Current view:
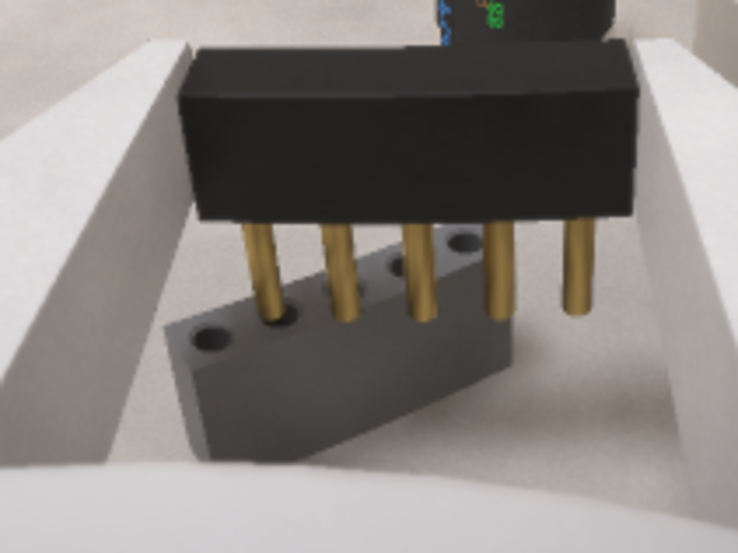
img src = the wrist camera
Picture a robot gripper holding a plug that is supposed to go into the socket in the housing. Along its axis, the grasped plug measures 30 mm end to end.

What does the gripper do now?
Twist the plug 34 deg anticlockwise, as seen from its top. Move the plug 8.1 mm to the left and 6.9 mm further from the camera. Then slide it straight in.
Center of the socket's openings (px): (345, 288)
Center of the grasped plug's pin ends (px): (422, 311)
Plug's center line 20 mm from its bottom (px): (412, 158)
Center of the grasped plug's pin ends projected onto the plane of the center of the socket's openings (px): (423, 325)
